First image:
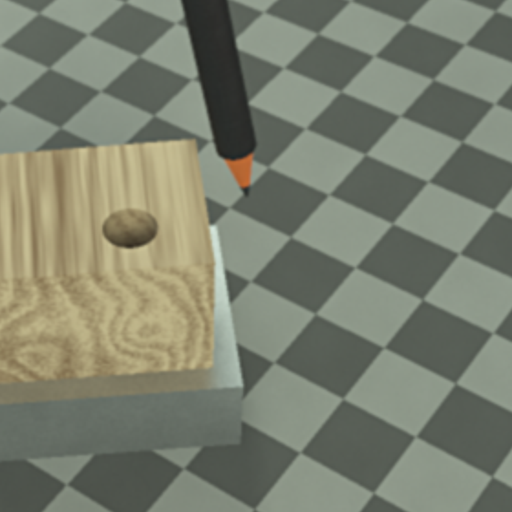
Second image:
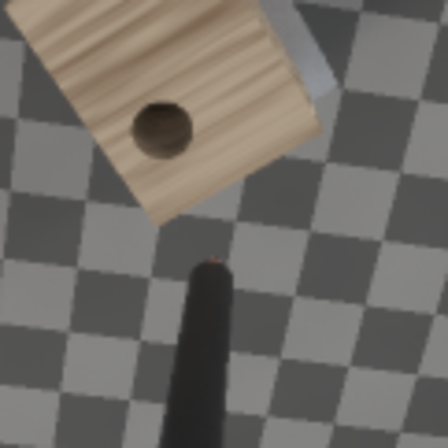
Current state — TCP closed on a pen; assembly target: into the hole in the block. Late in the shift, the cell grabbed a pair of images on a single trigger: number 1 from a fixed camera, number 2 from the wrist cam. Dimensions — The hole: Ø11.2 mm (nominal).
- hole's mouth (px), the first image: [130, 228]
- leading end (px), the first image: [246, 195]
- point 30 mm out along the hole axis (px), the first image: [125, 114]
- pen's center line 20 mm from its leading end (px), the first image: [230, 119]
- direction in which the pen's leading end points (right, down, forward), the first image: [0.25, 0.66, 0.71]
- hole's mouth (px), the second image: [162, 130]
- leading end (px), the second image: [214, 258]
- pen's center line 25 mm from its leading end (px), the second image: [208, 305]
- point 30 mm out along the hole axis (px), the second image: [165, 197]
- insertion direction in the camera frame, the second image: [-0.03, -0.45, 0.89]
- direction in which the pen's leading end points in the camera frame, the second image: [0.06, -0.30, 0.95]
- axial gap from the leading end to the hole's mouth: 10 mm
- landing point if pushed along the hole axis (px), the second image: [211, 235]
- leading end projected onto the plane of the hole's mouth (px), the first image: [245, 231]
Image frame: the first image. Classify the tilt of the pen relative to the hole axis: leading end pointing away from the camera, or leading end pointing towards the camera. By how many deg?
1.0 degrees away
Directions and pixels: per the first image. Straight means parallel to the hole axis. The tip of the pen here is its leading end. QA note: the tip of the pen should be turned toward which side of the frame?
Left
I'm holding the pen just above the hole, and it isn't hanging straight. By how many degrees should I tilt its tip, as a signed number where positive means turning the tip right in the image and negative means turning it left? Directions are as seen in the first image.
-10.4°
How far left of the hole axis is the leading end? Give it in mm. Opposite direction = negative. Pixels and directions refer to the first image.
-23
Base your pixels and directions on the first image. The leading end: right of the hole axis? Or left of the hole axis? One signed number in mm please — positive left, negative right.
-23
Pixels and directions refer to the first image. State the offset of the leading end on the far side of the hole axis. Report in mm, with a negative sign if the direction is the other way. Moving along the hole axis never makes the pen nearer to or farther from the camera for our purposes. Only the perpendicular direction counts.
-1
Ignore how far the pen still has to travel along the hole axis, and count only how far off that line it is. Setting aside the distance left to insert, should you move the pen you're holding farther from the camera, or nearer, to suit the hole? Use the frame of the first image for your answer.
Farther
